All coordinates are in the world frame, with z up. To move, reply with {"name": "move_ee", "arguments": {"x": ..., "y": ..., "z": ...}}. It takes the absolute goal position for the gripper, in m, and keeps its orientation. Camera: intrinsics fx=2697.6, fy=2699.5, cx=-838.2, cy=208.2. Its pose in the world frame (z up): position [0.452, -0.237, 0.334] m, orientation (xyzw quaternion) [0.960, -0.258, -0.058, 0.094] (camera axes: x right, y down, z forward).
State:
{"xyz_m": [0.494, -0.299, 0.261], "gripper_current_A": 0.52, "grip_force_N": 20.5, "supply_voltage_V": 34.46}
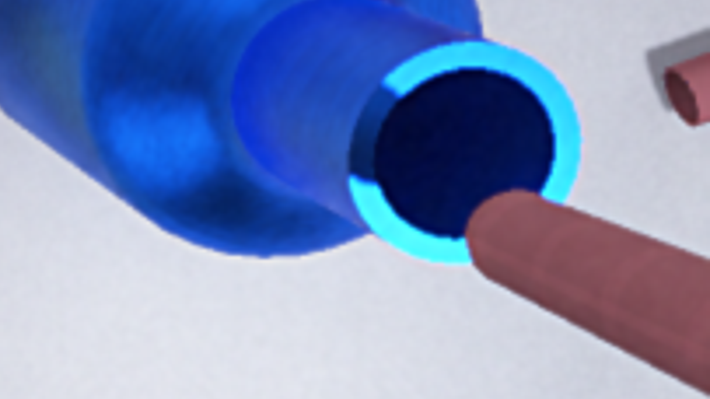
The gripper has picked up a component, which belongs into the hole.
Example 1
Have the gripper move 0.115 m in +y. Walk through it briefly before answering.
Now at [0.494, -0.299, 0.261]
Move by [0.000, 0.115, 0.000]
x: 0.494 + 0.000 = 0.494
y: -0.299 + 0.115 = -0.184
z: 0.261 + 0.000 = 0.261
Answer: {"name": "move_ee", "arguments": {"x": 0.494, "y": -0.184, "z": 0.261}}
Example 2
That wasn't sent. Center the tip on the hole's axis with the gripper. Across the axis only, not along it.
{"name": "move_ee", "arguments": {"x": 0.497, "y": -0.296, "z": 0.261}}
